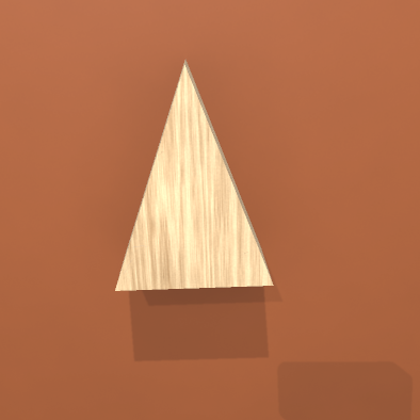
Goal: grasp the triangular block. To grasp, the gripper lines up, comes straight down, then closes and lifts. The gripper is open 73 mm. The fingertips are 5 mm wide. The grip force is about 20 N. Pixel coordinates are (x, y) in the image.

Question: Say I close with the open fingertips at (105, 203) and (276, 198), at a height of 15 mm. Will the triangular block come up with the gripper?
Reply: Yes
